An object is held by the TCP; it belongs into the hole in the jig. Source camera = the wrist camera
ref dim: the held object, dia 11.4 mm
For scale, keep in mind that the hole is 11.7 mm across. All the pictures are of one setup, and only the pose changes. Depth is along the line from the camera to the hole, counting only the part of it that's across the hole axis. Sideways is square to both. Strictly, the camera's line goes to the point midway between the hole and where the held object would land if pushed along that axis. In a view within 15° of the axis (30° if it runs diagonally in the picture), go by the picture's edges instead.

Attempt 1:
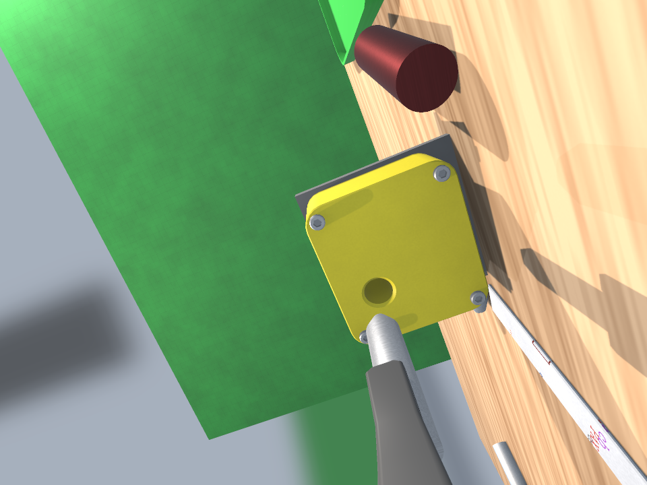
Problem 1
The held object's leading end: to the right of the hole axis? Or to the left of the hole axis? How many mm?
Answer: 2.9 mm left
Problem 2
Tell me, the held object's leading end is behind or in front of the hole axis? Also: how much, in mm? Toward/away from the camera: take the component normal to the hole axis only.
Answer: 0.1 mm behind

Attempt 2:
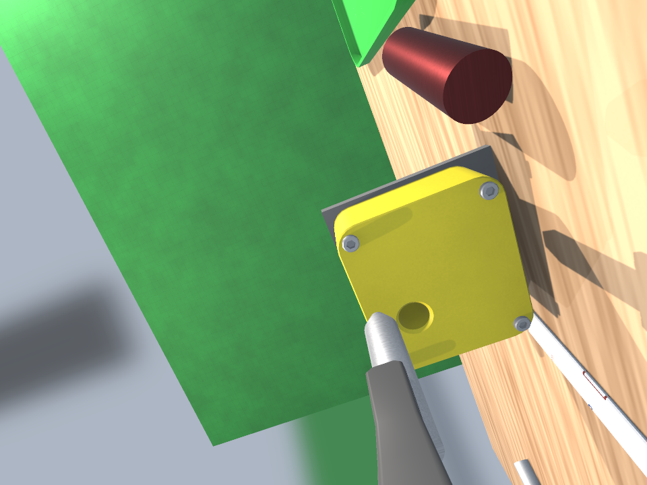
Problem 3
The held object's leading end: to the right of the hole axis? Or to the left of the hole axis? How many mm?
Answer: 12.5 mm left
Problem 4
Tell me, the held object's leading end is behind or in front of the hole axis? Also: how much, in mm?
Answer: 8.5 mm in front

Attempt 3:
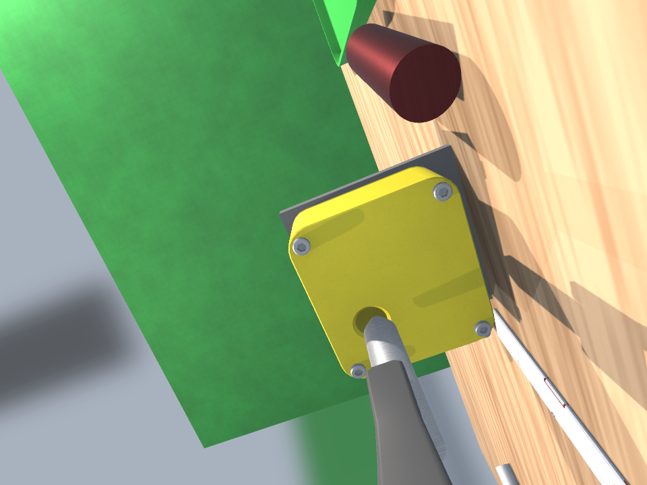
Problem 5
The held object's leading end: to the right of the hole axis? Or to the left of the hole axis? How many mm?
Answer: 1.8 mm right
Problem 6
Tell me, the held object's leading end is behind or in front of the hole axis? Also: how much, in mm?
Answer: 0.6 mm in front

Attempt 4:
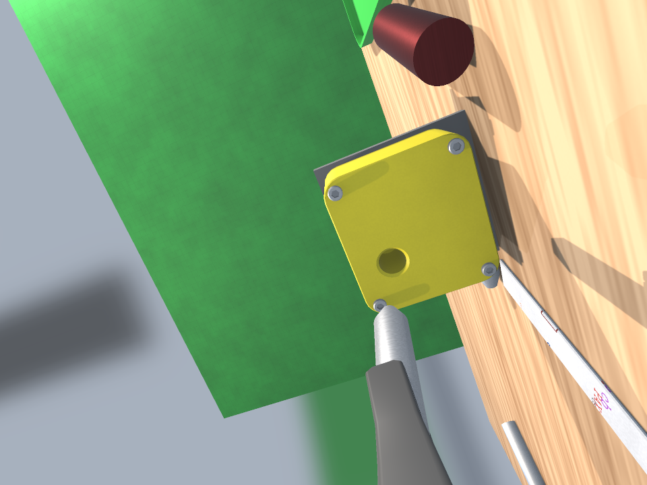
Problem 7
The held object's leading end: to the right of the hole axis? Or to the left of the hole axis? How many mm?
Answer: 7.0 mm left
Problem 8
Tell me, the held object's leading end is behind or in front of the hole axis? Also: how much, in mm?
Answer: 3.0 mm behind

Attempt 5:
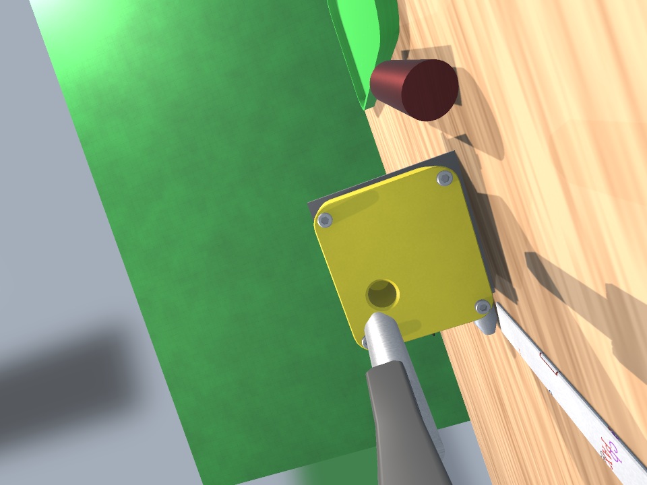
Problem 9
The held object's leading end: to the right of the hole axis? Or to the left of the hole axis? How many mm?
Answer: 4.2 mm left
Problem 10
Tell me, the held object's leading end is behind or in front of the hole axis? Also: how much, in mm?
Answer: 0.4 mm behind

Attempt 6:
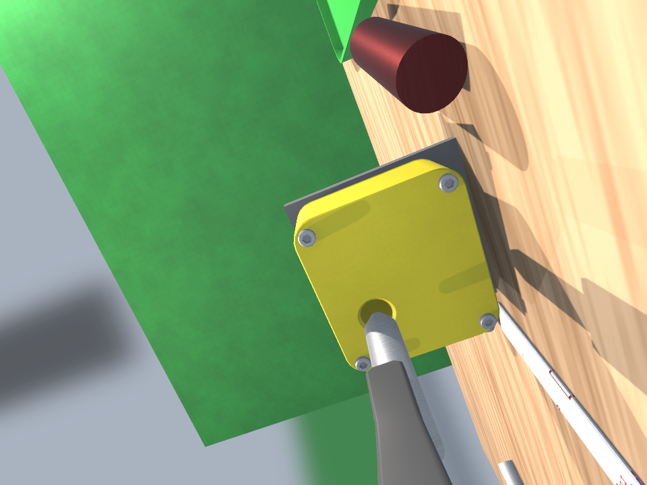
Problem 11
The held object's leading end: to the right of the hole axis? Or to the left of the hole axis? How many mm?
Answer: 0.0 mm
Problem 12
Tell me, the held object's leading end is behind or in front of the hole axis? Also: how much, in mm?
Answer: 0.0 mm

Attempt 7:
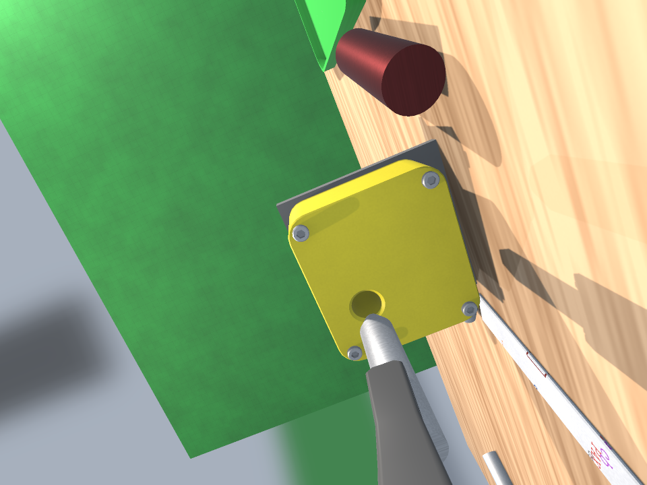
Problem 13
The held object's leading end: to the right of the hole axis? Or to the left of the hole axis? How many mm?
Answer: 0.0 mm
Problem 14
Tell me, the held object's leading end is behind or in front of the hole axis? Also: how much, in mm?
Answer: 0.1 mm behind

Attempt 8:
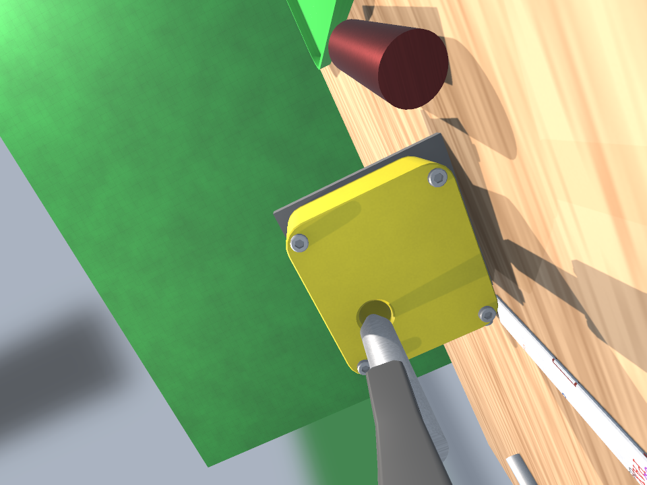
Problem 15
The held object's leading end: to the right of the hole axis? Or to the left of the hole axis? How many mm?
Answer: 1.5 mm left
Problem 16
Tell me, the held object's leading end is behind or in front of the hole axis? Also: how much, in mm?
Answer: 1.0 mm behind
